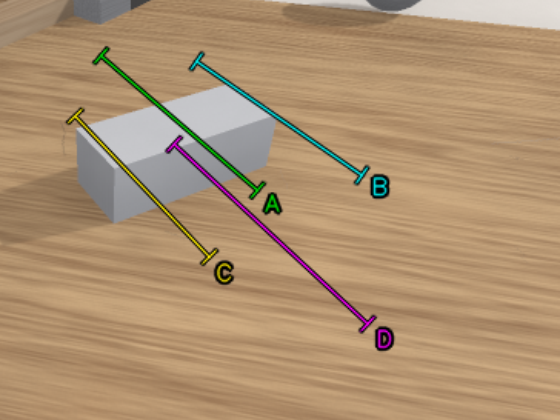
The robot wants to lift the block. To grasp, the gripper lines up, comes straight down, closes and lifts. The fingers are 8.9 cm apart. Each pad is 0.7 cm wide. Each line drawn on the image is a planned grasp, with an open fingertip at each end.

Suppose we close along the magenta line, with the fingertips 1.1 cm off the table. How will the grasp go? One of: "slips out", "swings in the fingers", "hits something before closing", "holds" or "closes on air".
hits something before closing
